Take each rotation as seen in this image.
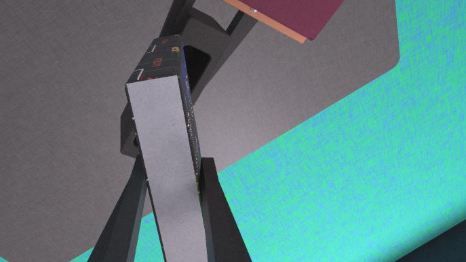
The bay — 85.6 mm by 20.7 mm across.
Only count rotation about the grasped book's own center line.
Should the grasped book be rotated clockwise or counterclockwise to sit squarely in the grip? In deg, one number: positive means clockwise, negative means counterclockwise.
12
